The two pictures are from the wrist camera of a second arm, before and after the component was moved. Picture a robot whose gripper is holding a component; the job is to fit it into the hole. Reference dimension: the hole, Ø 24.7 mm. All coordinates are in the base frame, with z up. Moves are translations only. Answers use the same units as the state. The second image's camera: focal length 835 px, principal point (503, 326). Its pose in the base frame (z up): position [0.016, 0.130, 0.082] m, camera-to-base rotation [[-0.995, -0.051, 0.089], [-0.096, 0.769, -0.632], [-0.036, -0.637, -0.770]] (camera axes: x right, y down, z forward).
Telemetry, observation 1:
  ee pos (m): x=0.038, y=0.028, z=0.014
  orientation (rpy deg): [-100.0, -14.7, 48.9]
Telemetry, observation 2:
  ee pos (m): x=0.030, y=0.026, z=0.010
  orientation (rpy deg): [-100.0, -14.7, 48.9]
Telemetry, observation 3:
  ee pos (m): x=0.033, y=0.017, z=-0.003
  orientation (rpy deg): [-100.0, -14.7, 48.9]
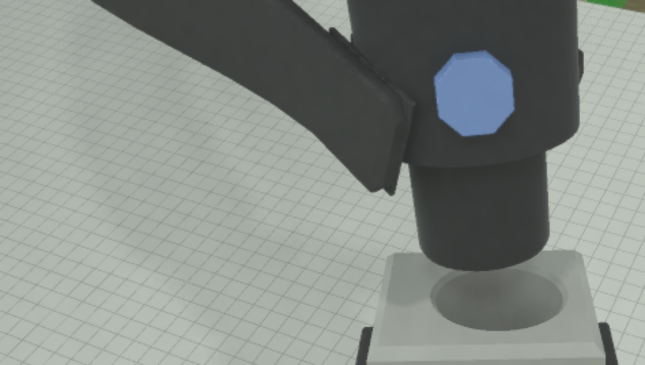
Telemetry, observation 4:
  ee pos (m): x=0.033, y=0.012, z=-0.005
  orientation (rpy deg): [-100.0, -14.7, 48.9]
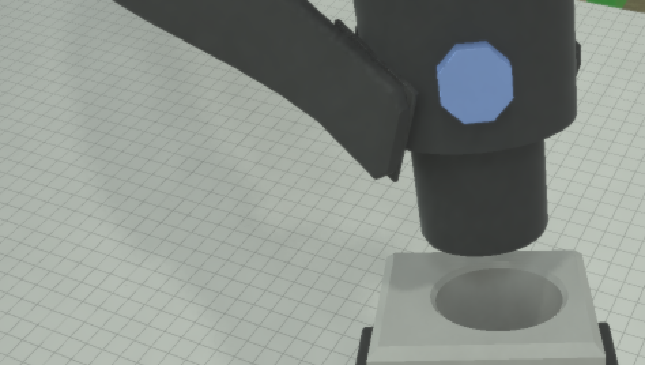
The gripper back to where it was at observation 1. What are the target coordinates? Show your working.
Now at x=0.033, y=0.012, z=-0.005
Move by x=0.005, y=0.016, z=0.019
x: 0.033 + 0.005 = 0.038
y: 0.012 + 0.016 = 0.028
z: -0.005 + 0.019 = 0.014
Answer: x=0.038, y=0.028, z=0.014
